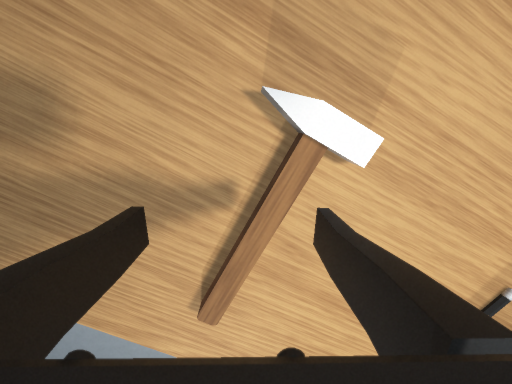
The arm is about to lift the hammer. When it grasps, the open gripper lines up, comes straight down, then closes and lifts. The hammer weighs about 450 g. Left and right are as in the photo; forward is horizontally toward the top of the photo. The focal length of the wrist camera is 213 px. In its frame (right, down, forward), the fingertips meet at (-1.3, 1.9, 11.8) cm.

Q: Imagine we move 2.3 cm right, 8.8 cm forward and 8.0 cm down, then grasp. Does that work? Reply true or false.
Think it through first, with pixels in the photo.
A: Open fingertips: (206, 78) and (323, 81)
Their height above the table: 0.3 cm
Way in: clear.
The fingers overlap it by 2.2 cm from their tips.
They meet a corner or a slope.
That's too steep for friction to hold.
Answer: false

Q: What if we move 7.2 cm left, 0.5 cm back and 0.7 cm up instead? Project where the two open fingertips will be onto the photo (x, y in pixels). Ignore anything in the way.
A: (1, 240) and (183, 241)

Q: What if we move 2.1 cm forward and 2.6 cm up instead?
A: (107, 207) and (337, 209)
